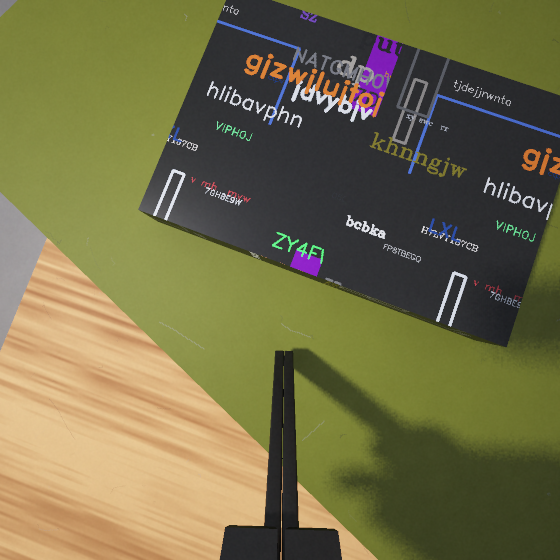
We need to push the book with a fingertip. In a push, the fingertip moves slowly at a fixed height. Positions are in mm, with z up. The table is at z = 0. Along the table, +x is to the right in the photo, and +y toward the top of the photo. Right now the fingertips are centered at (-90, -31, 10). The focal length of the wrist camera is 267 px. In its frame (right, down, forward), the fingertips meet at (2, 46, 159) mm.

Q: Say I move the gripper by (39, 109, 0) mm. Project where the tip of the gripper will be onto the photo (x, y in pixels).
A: (347, 179)

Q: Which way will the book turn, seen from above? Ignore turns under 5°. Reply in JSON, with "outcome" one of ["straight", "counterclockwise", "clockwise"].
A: {"outcome": "straight"}
